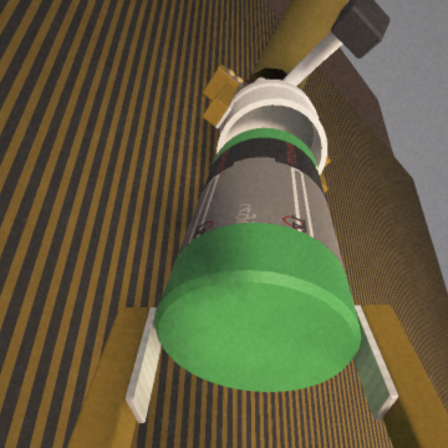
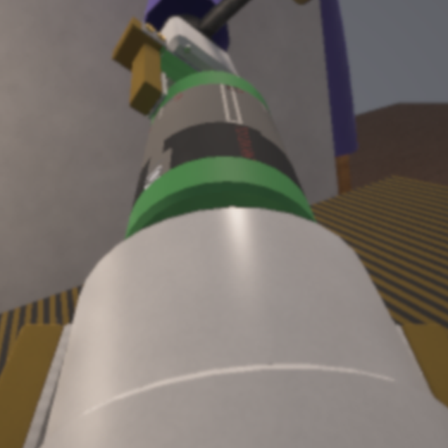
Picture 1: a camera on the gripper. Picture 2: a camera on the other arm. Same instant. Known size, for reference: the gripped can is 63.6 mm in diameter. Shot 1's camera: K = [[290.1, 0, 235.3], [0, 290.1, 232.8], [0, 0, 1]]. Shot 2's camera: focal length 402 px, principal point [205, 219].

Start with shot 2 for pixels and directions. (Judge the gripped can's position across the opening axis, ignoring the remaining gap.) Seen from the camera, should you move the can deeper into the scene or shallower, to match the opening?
Shallower
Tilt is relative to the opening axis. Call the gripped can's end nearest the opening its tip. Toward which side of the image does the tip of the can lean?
Left
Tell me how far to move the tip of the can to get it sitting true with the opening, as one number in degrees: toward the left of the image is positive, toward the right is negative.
-2°
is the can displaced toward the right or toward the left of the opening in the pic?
toward the right
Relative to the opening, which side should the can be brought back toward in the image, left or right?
Left
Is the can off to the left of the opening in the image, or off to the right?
It's off to the right.
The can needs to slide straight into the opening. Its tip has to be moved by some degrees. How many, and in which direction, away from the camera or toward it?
2 degrees, away from the camera.
